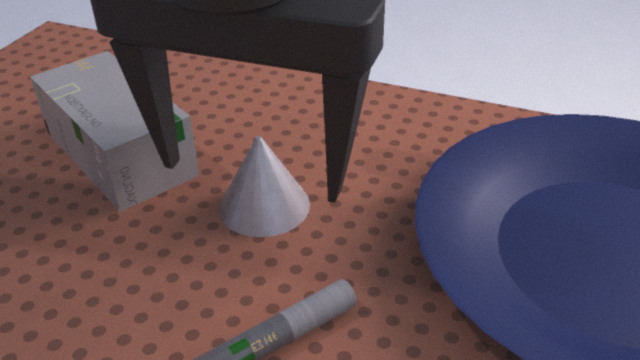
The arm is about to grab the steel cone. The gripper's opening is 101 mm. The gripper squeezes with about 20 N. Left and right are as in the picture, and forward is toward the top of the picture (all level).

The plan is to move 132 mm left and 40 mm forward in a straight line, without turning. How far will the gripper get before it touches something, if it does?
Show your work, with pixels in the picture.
Path of the gripper's tip: (250, 180) to (52, 144)
Height above the table: 31 mm to 31 mm
After 12 mm, a finger hits the box at (149, 132).
Answer: About 12 mm
